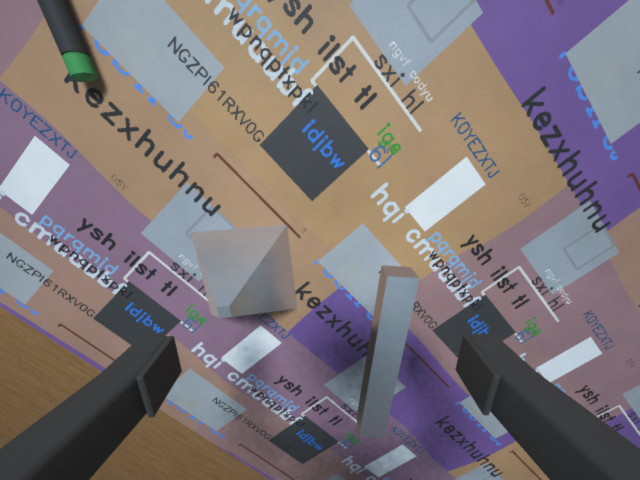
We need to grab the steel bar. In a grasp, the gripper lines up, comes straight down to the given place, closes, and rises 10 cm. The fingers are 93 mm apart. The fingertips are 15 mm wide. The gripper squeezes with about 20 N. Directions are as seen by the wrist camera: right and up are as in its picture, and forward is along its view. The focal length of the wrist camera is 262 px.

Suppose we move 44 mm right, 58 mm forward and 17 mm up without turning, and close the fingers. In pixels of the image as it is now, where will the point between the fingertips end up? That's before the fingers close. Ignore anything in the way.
[398, 276]

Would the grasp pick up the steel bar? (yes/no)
yes

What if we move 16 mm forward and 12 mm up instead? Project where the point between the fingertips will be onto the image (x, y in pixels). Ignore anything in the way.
[319, 304]

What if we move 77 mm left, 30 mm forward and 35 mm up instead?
[146, 246]
